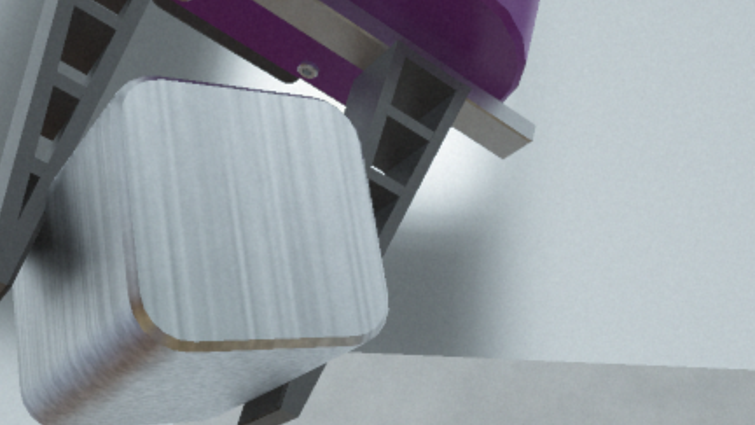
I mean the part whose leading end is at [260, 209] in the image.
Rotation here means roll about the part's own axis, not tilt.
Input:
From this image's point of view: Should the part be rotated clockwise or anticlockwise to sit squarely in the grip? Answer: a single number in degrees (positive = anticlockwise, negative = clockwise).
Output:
-27.3

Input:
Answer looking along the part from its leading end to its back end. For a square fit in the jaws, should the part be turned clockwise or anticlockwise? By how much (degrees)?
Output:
clockwise, 27.3°

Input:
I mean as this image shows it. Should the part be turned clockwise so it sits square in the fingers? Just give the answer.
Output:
yes
